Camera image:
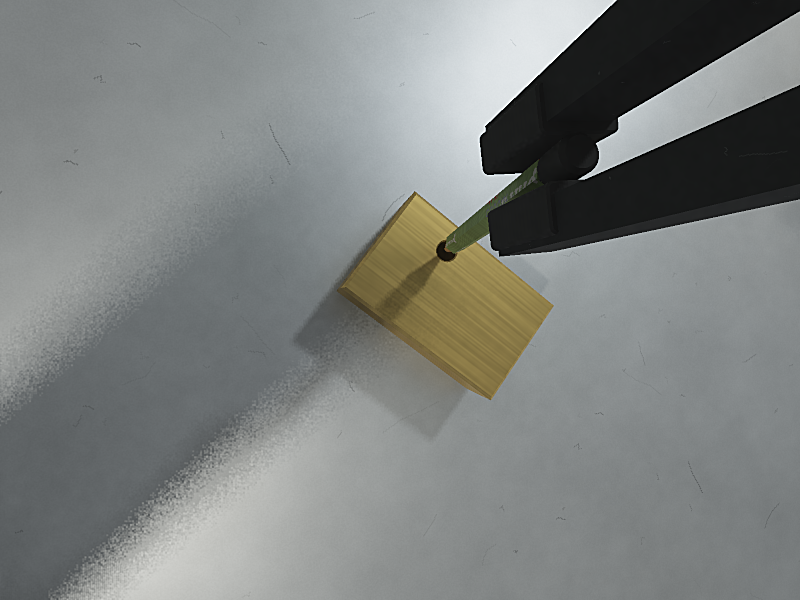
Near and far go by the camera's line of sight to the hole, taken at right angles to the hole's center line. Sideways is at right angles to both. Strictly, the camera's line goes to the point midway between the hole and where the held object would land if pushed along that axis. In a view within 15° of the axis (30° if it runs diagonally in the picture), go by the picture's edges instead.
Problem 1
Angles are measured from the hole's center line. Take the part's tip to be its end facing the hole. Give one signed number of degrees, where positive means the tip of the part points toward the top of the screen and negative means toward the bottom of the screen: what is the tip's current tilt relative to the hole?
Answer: -4

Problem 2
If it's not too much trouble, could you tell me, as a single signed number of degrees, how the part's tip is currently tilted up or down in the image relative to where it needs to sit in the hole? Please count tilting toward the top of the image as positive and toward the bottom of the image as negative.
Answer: -4°

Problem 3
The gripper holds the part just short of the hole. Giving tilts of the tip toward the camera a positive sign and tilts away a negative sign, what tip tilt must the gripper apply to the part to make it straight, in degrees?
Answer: +3°

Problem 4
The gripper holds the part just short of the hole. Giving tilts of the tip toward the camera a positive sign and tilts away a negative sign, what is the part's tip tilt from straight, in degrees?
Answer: -3°

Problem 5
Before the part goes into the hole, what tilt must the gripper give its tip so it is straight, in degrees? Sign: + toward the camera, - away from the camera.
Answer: +3°

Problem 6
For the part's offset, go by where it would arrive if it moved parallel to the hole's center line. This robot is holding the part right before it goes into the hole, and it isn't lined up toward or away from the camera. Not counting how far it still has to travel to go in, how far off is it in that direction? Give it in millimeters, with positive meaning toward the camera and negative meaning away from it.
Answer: +1 mm
